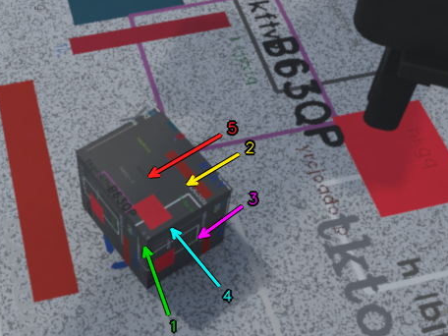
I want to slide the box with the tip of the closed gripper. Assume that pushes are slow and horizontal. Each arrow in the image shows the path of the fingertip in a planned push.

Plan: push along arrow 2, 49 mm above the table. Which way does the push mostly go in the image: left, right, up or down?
left

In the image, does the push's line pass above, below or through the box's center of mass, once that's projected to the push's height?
Below it

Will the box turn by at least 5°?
Yes
